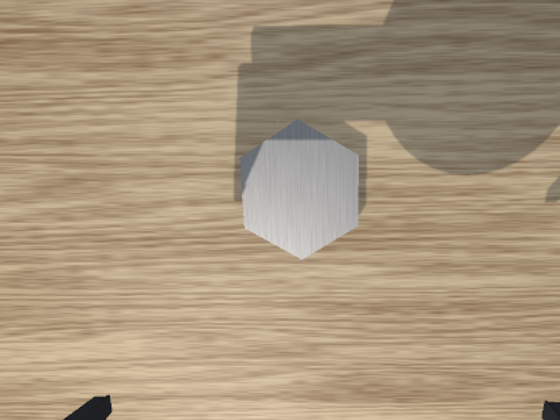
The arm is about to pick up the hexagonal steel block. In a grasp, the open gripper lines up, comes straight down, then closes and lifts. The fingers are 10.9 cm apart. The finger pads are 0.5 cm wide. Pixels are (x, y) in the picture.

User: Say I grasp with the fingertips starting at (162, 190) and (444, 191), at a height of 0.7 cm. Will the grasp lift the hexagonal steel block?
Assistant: Yes.
